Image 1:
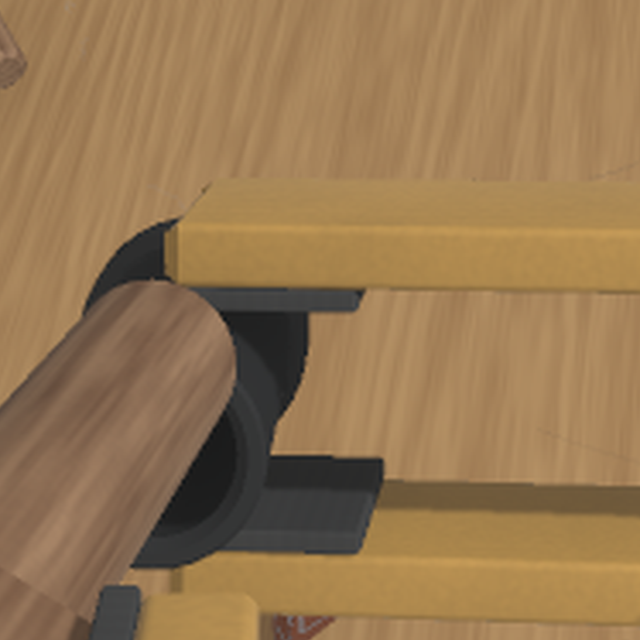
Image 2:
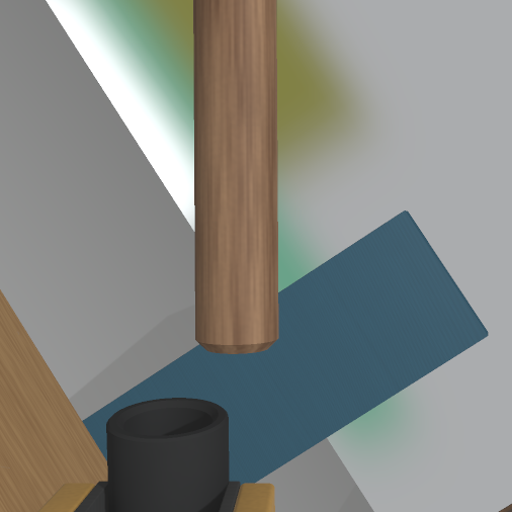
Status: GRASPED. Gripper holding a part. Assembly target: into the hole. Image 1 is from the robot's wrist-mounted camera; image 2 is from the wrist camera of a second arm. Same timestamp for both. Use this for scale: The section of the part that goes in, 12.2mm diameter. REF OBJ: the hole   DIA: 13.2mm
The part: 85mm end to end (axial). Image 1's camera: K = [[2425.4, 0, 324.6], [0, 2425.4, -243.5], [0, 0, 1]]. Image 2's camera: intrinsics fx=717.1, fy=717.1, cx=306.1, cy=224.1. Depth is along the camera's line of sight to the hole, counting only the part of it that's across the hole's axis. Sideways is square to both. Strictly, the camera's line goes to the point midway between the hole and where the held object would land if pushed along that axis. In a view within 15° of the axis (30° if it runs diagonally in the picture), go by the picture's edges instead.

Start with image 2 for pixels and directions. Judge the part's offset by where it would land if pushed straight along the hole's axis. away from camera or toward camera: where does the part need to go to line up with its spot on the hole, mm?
away from camera, 3.6 mm
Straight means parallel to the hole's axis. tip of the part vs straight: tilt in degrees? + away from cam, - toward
-5.3°
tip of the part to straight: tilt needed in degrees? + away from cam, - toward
+5.3°
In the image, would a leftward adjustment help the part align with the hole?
Yes
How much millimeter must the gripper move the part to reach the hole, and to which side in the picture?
10.3 mm to the left
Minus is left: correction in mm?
-10.3 mm
